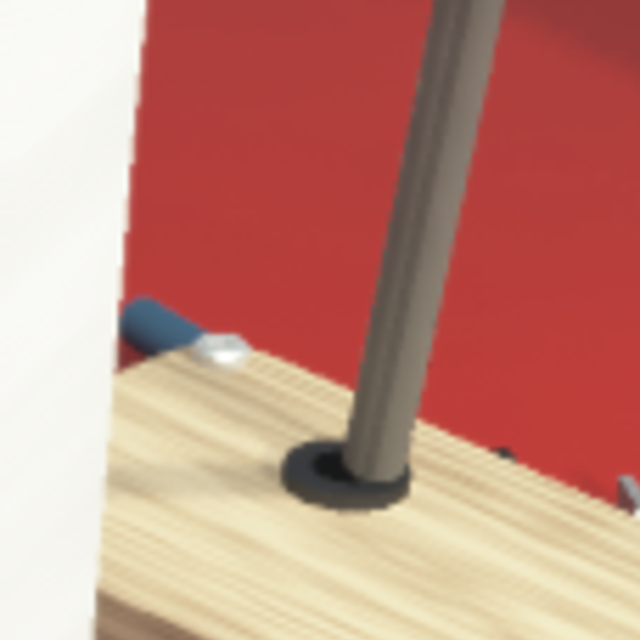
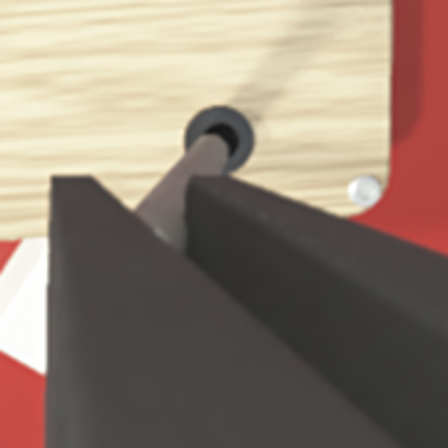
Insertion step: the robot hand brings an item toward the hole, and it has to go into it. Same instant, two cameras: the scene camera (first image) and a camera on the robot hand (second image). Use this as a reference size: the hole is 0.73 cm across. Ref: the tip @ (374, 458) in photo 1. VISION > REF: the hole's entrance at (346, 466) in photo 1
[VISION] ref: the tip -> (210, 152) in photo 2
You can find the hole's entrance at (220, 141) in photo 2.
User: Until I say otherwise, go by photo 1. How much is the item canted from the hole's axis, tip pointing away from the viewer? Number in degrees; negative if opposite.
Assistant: 21
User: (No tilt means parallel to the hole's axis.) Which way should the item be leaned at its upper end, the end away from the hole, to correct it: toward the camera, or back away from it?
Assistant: Back away from it
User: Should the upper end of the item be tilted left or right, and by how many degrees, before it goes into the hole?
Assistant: Left, 5 degrees
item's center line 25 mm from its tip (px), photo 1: (410, 286)
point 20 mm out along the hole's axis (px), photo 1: (359, 286)
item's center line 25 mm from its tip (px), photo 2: (201, 165)
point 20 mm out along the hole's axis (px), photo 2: (251, 175)
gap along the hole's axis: 1 mm
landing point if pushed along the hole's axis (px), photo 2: (208, 150)
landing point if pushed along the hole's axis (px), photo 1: (373, 470)
